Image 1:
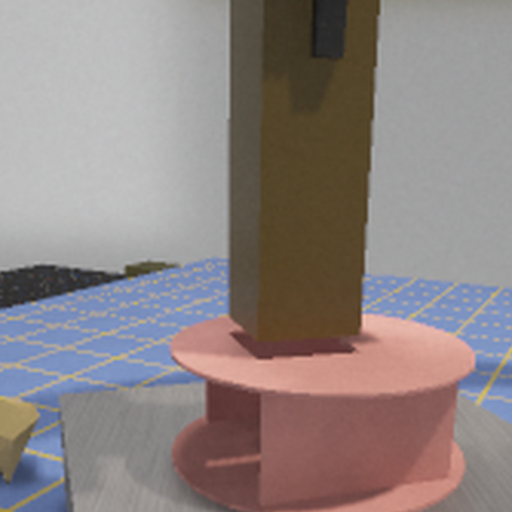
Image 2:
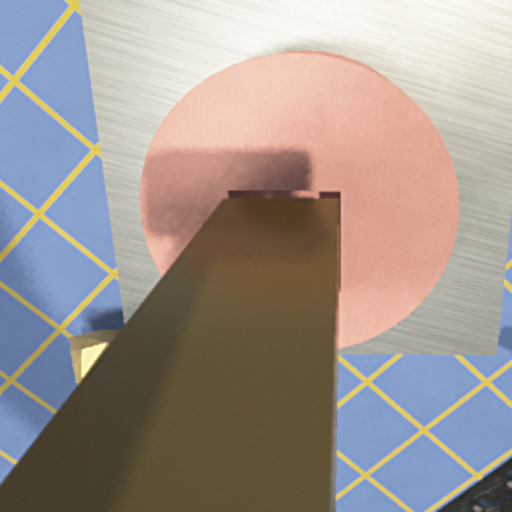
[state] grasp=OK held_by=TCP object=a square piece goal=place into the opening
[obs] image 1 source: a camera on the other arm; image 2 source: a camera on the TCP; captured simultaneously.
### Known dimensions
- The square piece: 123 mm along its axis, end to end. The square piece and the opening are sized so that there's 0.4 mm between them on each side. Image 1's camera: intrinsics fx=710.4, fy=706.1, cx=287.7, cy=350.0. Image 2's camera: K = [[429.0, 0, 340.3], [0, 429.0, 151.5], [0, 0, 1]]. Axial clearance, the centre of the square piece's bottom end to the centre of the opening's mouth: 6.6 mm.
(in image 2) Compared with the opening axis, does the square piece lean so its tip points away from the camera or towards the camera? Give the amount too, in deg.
0°

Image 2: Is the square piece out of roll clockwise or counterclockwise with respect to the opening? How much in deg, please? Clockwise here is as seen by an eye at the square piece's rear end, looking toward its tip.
0°

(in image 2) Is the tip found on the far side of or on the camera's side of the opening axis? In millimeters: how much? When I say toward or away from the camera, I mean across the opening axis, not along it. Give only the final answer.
0 mm
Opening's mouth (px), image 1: (291, 341)
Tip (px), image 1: (291, 325)
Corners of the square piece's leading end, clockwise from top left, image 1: (228, 316), (320, 311), (360, 335), (257, 342)
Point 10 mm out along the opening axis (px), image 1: (292, 317)
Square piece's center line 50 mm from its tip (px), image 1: (295, 197)
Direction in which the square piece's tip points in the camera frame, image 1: [-0.03, 0.96, 0.28]
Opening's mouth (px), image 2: (285, 242)
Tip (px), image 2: (283, 251)
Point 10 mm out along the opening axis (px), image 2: (282, 255)
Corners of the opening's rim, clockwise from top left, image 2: (227, 190), (340, 190), (340, 292), (234, 291)
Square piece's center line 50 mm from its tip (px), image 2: (255, 344)
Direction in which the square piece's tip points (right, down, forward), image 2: [0.01, -0.24, 0.97]
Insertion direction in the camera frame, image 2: [0.01, -0.24, 0.97]
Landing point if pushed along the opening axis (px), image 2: (285, 243)
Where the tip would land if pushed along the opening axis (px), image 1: (291, 341)
